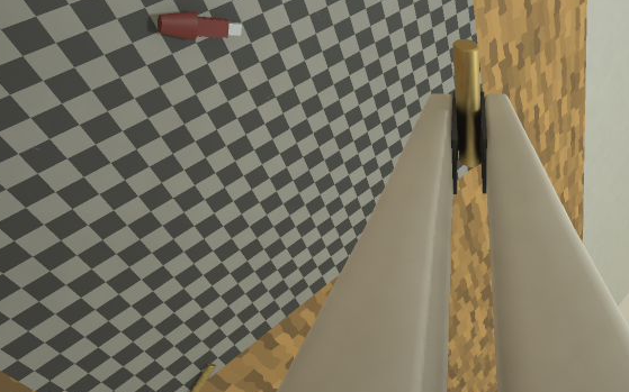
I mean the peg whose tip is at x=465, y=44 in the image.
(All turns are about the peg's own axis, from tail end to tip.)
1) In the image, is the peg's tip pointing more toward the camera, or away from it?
toward

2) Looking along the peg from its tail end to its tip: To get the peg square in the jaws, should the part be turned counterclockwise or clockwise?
counterclockwise

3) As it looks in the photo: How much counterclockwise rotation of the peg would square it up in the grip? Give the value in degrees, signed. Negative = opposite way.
-21

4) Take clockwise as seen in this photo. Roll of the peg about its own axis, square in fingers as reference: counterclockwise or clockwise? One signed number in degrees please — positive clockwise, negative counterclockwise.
-21
